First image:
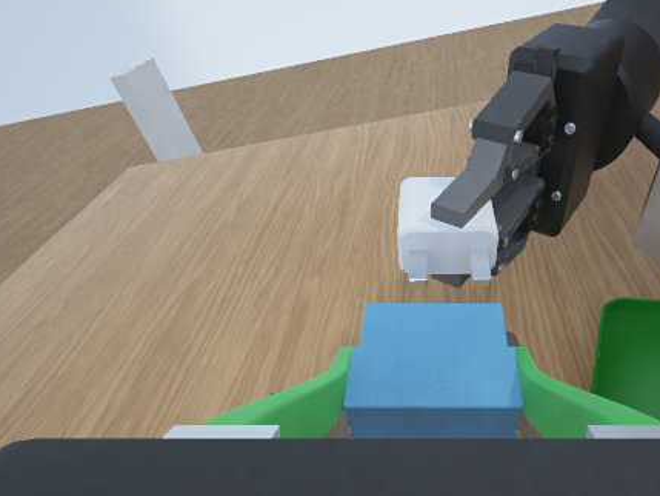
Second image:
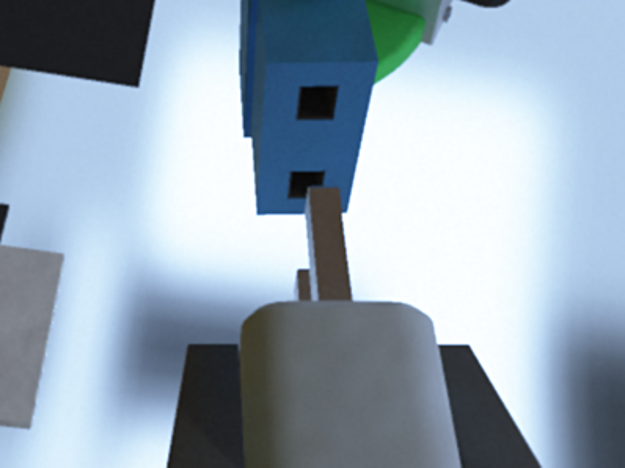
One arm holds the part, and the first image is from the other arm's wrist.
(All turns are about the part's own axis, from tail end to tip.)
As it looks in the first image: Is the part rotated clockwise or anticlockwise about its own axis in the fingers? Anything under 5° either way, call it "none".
none
